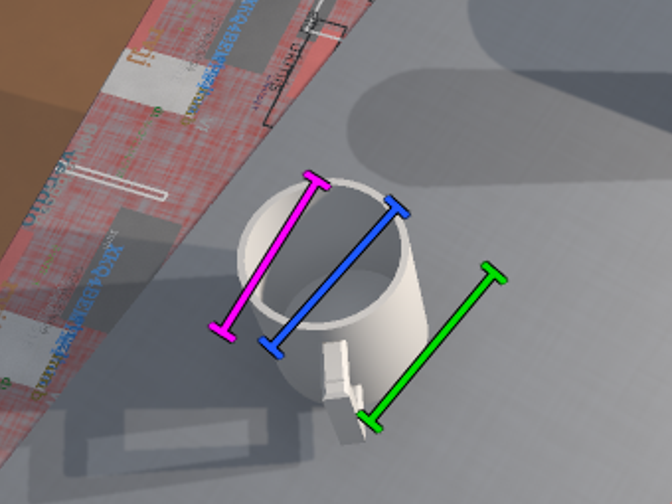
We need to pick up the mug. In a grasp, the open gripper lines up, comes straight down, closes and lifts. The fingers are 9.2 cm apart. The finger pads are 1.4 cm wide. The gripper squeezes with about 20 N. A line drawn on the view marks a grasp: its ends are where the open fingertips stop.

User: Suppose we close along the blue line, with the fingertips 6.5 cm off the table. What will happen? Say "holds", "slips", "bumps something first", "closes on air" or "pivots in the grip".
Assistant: holds
